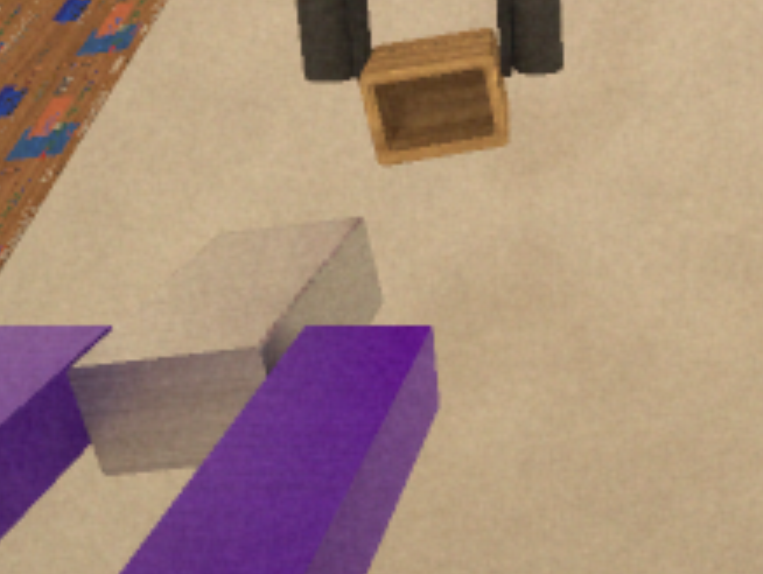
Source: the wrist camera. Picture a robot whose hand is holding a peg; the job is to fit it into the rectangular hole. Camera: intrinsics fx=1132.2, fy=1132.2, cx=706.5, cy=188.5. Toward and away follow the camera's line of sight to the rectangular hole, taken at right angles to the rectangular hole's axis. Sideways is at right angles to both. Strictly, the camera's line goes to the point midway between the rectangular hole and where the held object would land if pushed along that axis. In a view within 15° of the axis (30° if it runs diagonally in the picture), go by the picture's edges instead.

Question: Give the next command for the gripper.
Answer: Swing the peg's tail end 9 deg right and 4 deg to the near side, pivoting on its leading end. Shift the peg 12.1 mm right and 8.4 mm to the near side. Then slide it straight in.

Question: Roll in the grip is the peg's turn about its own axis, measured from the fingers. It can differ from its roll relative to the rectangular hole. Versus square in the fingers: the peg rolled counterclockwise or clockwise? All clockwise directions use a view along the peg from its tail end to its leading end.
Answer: Counterclockwise
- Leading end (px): (300, 269)
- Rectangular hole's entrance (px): (435, 111)
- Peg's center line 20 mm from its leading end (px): (242, 338)
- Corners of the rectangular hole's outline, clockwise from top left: (372, 86), (483, 68), (496, 136), (388, 154)
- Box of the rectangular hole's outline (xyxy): [372, 68, 496, 154]
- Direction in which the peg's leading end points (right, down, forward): [0.00, -0.33, 0.94]
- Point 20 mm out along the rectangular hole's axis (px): (429, 142)
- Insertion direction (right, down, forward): [-0.17, -0.33, 0.93]
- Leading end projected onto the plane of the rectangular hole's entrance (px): (358, 133)
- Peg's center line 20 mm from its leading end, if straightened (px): (272, 336)
